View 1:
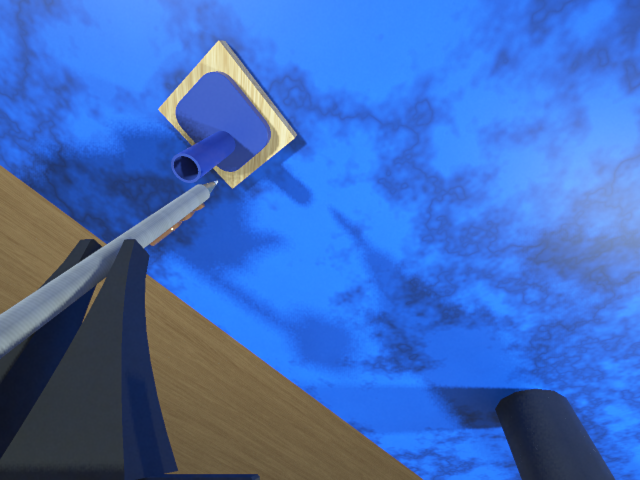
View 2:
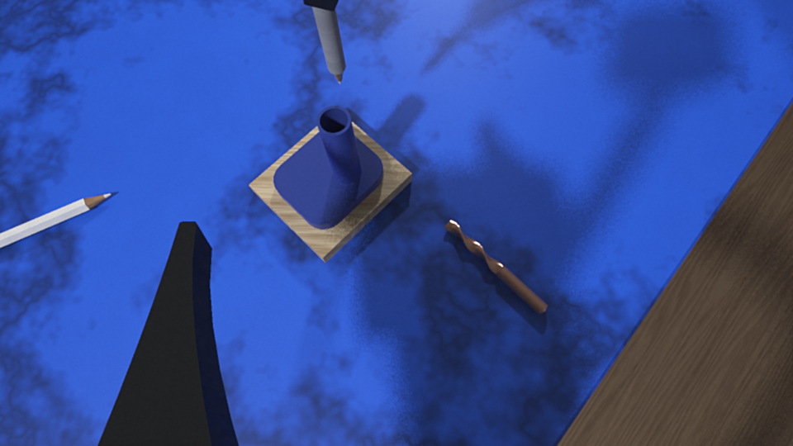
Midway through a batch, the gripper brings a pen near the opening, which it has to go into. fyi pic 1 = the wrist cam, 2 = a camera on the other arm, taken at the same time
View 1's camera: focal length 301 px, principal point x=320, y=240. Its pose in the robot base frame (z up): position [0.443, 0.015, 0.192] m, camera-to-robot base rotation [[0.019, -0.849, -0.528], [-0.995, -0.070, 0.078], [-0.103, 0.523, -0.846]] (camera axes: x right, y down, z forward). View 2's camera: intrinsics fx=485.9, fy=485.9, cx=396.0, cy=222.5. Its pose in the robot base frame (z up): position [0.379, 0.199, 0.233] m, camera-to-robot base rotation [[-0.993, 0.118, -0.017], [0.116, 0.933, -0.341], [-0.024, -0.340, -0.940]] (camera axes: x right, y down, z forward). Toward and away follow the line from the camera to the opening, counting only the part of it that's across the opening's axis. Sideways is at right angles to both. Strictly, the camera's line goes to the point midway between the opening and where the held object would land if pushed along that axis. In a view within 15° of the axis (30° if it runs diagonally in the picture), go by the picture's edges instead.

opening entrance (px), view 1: x=186, y=168
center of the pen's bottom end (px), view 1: x=217, y=181
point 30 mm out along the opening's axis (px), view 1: x=148, y=194
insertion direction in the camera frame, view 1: [0.10, -0.52, 0.85]
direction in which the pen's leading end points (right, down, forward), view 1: [0.22, -0.52, 0.82]
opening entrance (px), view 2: x=333, y=120
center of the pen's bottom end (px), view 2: x=340, y=83
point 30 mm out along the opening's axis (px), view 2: x=321, y=73
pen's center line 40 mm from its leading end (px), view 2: x=327, y=22
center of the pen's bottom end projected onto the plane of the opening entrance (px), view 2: x=341, y=87
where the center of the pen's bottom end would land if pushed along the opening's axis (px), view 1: x=219, y=179

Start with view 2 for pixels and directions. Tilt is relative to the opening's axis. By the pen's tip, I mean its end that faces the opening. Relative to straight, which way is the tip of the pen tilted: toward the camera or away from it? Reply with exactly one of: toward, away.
away

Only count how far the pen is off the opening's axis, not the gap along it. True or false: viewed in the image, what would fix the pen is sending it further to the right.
False

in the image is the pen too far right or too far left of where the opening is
too far right

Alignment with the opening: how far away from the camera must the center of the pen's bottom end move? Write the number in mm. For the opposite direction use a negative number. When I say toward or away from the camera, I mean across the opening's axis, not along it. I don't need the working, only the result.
-15

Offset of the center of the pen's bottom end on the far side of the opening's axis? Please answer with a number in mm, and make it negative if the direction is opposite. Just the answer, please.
15
